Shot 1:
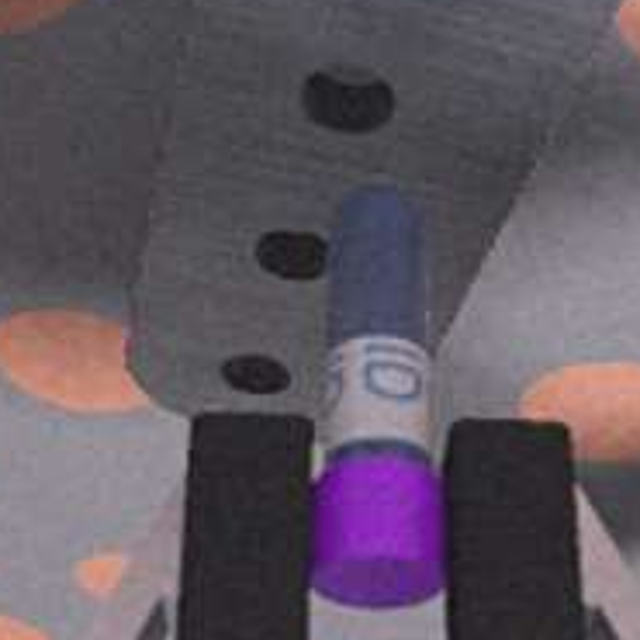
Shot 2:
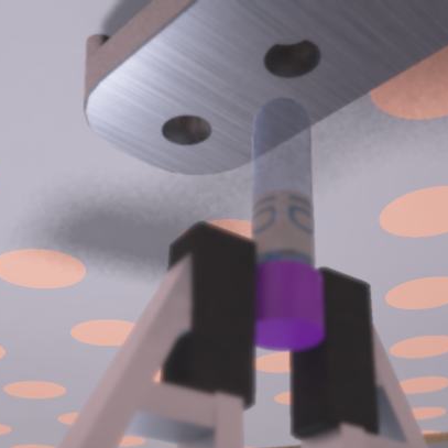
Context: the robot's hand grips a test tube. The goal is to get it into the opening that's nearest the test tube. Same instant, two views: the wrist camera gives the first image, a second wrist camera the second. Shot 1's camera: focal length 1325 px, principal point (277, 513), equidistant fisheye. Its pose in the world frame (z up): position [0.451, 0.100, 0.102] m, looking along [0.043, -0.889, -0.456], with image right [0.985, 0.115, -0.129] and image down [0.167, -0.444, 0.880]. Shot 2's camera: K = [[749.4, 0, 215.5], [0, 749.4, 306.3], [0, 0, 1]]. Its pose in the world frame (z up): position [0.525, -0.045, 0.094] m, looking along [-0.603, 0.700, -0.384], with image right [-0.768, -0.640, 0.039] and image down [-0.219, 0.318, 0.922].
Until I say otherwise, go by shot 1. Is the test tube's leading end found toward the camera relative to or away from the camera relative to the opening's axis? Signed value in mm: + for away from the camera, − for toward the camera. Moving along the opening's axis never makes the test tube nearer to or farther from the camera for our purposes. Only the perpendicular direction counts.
0.5
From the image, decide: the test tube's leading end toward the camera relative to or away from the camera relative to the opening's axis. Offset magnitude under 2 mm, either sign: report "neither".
neither
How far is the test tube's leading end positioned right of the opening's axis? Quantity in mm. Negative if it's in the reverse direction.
3.5
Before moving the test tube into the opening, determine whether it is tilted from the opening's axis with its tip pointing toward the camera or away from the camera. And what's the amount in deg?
0.8 degrees toward
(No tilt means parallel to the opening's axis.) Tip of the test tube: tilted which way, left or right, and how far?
5.6° to the left
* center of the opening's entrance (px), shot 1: (347, 100)
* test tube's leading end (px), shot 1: (376, 194)
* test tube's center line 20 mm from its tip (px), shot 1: (378, 393)
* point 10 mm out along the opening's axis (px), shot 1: (336, 181)
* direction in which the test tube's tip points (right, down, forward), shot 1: [0.03, -0.89, 0.45]
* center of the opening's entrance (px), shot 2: (292, 58)
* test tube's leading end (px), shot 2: (281, 105)
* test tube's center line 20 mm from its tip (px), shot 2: (282, 224)
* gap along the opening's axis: 10.4 mm
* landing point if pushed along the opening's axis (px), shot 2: (276, 48)
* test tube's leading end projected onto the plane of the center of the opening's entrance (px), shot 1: (385, 109)
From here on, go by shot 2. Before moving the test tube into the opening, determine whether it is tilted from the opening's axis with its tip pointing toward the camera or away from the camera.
away
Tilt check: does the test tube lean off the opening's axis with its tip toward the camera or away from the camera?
away
